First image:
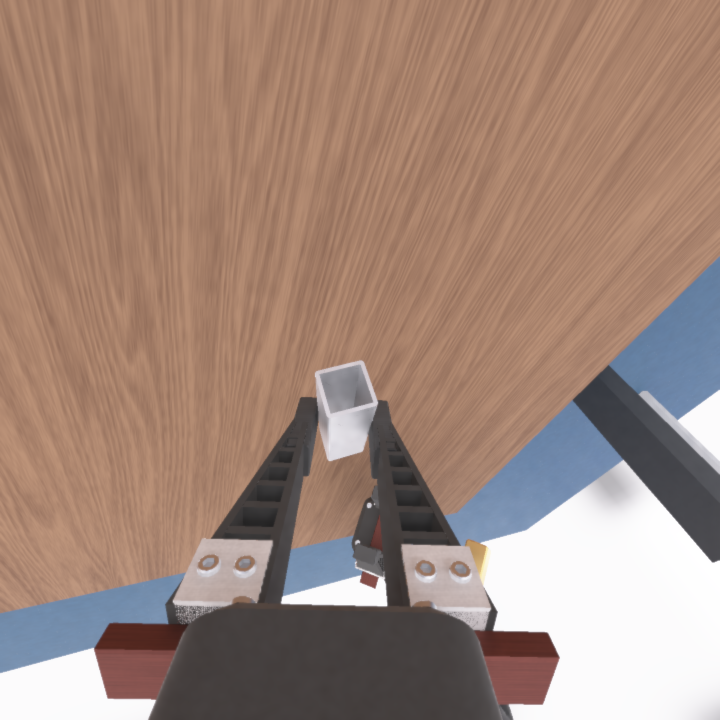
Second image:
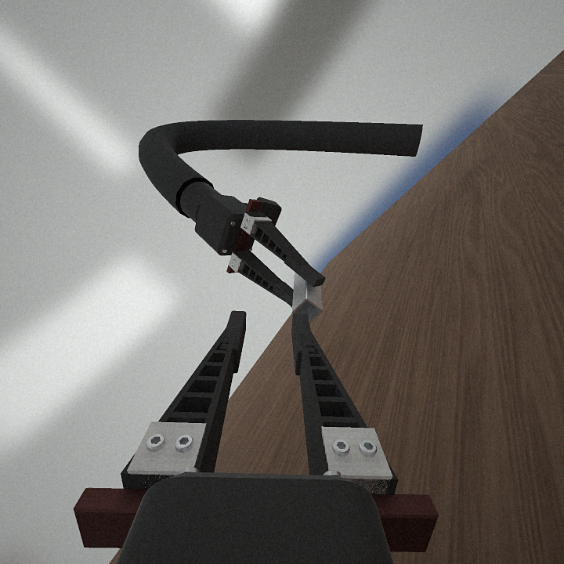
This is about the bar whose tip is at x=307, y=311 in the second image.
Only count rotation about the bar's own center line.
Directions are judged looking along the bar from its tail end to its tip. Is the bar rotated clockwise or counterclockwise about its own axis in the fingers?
Counterclockwise

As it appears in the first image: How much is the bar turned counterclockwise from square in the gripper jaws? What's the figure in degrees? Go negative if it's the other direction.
19

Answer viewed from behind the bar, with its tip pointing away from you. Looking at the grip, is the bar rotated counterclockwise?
Yes
